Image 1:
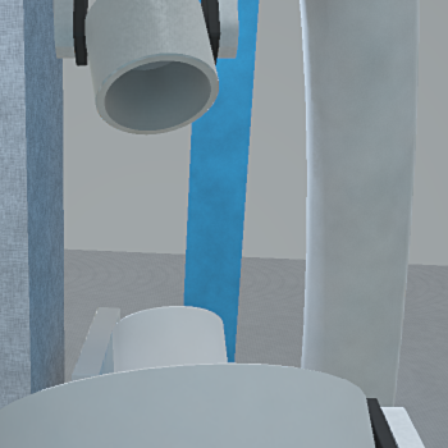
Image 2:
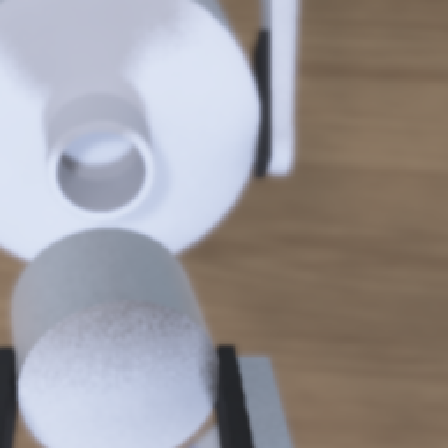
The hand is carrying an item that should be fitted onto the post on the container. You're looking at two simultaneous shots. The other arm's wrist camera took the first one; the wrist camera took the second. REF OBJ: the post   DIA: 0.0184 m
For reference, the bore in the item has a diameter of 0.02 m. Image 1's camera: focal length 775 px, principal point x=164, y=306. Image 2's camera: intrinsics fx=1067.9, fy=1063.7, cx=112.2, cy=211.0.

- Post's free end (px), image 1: x=167, y=327
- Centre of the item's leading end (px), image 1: x=157, y=97
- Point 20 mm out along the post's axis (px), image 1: x=158, y=221
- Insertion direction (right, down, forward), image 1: [0.08, 0.92, -0.39]
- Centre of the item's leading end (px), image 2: x=101, y=305
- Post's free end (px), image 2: x=101, y=172
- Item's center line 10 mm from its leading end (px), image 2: x=111, y=350
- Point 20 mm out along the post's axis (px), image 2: x=106, y=229
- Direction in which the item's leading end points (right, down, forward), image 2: [-0.13, -0.45, 0.88]
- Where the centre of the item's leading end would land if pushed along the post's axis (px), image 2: x=90, y=160
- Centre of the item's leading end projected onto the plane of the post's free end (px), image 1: x=178, y=321
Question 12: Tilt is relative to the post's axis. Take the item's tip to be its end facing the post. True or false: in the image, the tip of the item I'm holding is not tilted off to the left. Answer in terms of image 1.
True
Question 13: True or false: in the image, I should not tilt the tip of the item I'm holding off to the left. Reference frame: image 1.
False
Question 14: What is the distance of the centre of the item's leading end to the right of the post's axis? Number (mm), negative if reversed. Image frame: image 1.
1.8
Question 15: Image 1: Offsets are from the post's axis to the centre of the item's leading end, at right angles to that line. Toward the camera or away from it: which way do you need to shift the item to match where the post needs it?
Away
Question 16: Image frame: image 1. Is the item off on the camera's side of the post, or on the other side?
the camera's side
